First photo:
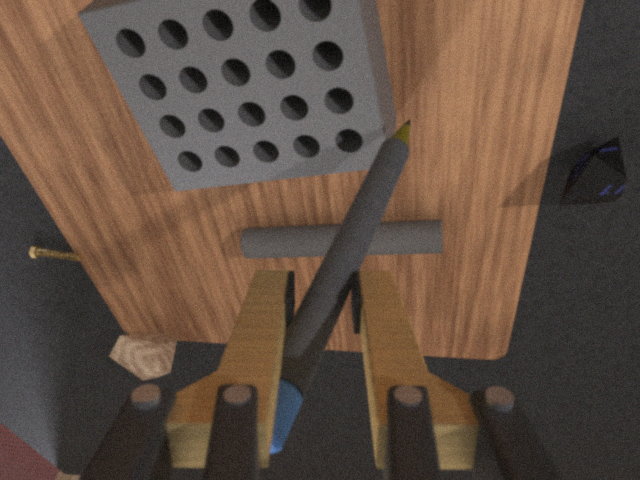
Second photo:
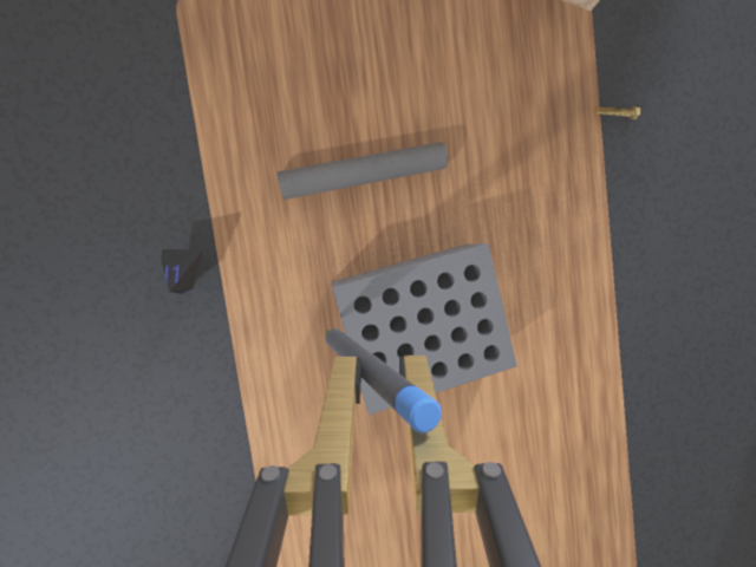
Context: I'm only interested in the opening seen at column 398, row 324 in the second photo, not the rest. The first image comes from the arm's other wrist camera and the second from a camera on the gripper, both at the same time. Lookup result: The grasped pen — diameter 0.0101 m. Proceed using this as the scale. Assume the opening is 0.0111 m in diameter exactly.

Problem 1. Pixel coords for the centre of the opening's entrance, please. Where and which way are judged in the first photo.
(294, 107)
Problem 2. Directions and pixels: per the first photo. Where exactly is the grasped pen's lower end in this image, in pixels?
(409, 120)
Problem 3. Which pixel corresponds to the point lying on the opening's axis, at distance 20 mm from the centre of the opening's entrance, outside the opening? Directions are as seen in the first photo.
(283, 136)
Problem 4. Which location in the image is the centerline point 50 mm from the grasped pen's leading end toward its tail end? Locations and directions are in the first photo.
(370, 203)
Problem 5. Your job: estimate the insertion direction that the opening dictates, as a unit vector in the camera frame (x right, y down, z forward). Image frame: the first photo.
[0.15, -0.69, 0.70]
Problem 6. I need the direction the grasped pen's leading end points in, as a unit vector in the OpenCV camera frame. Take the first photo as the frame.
[0.35, -0.66, 0.67]
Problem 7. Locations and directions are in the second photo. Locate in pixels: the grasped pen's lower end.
(326, 330)
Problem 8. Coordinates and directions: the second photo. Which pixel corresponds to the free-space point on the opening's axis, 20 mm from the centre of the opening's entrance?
(405, 331)
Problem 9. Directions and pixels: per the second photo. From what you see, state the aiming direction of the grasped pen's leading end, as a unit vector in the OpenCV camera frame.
[-0.35, -0.06, 0.93]
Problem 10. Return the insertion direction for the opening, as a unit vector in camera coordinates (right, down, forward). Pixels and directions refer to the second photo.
[-0.16, -0.07, 0.99]
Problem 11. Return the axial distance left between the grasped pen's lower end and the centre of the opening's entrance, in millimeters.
4 mm
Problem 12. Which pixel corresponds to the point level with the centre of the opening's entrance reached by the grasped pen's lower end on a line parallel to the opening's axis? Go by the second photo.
(325, 329)
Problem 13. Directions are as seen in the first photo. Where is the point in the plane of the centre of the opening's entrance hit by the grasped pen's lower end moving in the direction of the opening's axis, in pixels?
(409, 115)
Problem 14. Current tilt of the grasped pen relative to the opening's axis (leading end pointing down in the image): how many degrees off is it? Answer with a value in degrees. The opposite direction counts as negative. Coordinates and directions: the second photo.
0.2
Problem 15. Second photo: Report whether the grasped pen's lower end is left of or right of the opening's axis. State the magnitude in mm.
left, 44 mm
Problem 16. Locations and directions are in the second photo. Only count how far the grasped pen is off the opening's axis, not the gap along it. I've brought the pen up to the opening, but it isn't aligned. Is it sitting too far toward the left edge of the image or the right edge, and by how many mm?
The left edge, 44 mm
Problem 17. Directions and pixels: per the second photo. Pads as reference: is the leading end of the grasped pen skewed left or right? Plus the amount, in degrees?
left, 20.2°
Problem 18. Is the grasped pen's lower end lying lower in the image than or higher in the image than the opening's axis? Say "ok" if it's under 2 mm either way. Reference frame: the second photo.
ok
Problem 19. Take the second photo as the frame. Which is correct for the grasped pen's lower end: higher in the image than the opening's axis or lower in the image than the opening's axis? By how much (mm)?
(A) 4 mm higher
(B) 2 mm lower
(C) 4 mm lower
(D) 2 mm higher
B
